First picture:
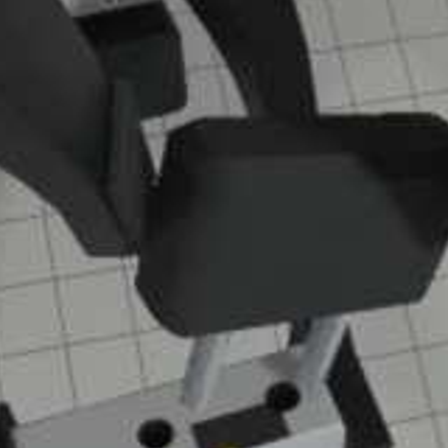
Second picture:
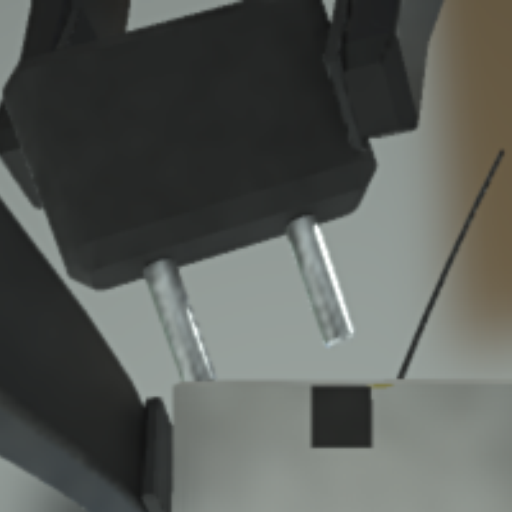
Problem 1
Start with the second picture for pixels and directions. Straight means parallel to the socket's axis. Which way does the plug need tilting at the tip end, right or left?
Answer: Left

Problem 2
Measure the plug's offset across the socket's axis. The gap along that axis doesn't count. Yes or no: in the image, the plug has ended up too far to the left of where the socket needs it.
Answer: Yes

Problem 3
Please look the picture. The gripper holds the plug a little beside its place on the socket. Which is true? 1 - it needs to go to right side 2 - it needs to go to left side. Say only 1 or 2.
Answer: 1

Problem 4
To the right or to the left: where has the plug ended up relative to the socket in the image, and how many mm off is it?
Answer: To the left, 5 mm

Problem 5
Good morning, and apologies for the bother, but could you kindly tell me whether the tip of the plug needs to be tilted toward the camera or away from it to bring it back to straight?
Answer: Toward

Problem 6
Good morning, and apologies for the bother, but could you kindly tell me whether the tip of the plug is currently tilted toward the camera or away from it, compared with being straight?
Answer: Away

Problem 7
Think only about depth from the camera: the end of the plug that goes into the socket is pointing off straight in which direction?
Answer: Away from the camera
